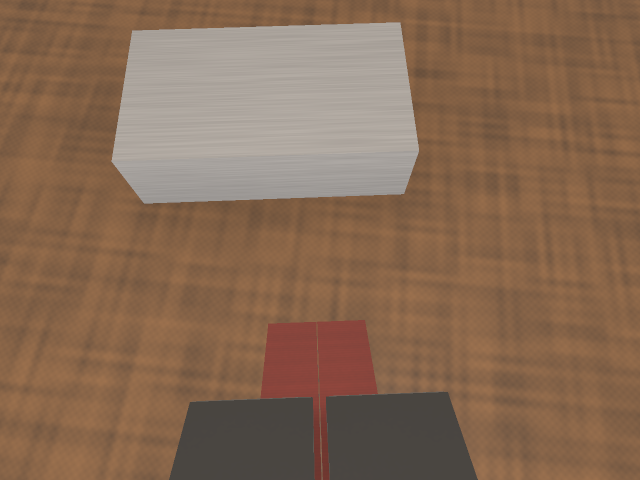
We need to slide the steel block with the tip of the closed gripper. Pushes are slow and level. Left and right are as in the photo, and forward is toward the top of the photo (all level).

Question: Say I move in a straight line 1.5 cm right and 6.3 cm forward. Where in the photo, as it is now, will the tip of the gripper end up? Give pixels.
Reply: [370, 114]

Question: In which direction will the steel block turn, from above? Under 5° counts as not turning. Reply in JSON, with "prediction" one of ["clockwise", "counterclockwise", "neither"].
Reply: {"prediction": "counterclockwise"}
